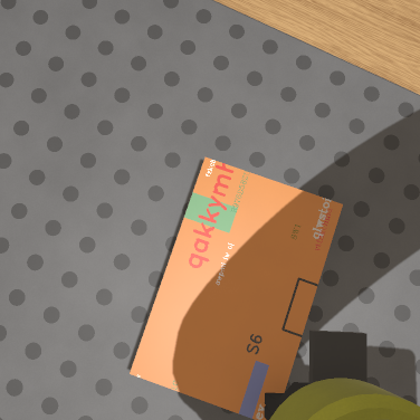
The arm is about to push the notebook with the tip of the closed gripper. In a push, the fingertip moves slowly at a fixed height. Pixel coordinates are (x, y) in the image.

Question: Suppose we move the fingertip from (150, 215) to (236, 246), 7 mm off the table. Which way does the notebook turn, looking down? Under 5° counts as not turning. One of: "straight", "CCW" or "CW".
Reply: CW
